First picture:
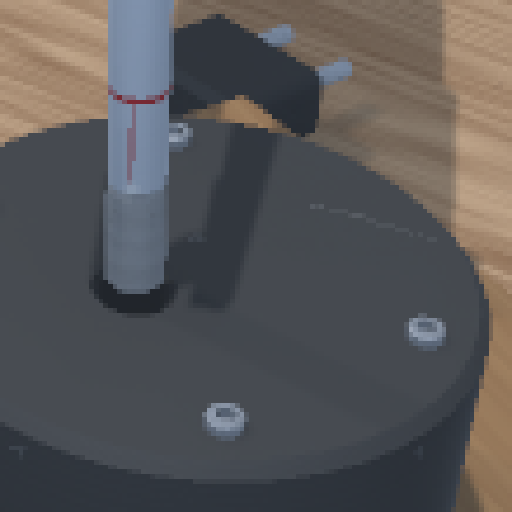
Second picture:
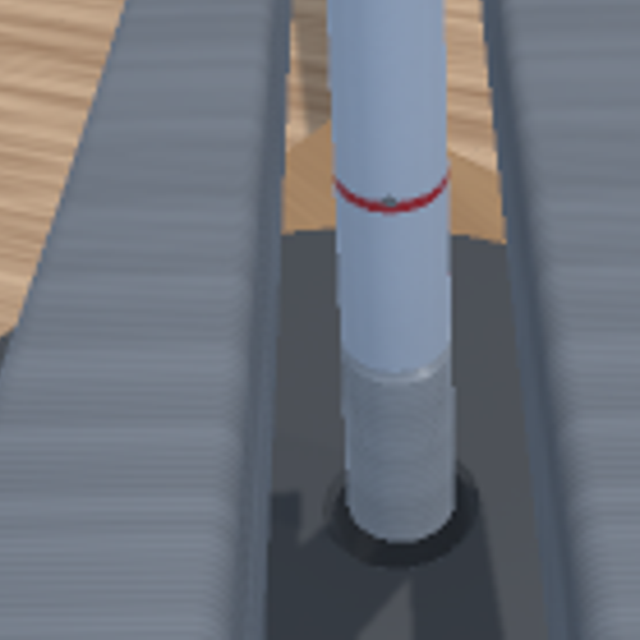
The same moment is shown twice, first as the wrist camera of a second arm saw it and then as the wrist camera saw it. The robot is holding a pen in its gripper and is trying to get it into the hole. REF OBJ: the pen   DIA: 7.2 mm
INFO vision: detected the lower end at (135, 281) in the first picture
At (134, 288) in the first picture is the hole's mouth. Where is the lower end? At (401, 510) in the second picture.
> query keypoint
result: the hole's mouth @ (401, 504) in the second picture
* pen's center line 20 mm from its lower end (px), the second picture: (393, 264)
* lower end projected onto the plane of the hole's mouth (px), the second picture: (402, 514)
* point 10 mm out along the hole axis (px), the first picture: (142, 219)
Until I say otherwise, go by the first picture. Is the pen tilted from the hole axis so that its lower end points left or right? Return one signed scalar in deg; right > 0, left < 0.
4.5
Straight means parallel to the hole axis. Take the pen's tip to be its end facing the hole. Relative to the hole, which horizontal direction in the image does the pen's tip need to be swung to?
Left
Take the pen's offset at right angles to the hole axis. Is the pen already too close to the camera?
No
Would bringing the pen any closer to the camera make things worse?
No
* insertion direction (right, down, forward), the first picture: [-0.12, 0.86, 0.50]
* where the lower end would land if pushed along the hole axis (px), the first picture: (135, 284)
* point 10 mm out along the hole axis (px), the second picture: (385, 385)
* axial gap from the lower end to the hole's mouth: 0 mm
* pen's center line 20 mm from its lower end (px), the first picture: (138, 139)
